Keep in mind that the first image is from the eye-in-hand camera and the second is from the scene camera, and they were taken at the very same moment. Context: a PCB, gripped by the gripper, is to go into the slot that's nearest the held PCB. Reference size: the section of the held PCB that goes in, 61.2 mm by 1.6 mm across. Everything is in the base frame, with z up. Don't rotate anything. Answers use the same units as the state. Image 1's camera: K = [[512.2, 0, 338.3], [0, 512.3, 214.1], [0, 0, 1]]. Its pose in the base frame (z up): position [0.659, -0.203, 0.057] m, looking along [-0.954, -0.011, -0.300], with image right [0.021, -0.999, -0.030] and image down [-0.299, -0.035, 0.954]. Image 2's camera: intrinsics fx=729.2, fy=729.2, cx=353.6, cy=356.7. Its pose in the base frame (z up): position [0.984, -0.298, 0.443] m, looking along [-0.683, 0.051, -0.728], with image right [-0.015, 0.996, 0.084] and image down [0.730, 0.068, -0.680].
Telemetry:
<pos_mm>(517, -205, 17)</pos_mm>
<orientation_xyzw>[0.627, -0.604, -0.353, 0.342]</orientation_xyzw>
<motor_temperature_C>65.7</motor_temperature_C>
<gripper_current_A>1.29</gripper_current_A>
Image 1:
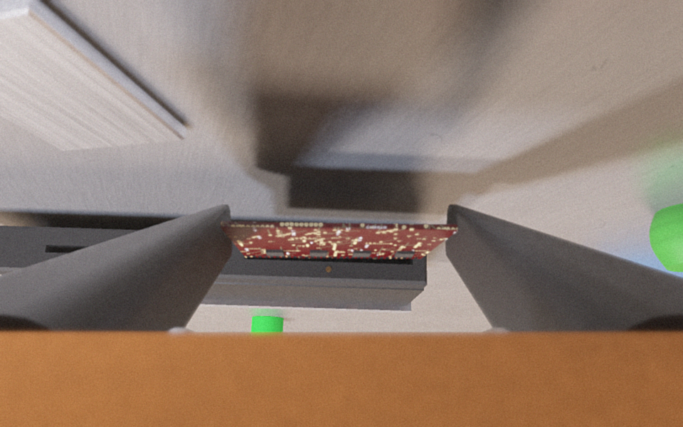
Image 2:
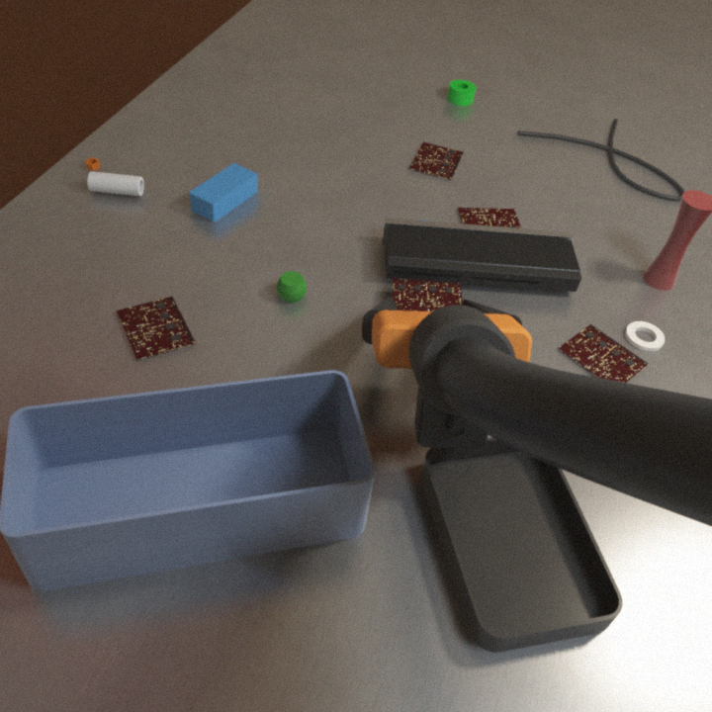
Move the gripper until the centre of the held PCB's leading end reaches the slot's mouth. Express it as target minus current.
(-11, 2, -2)
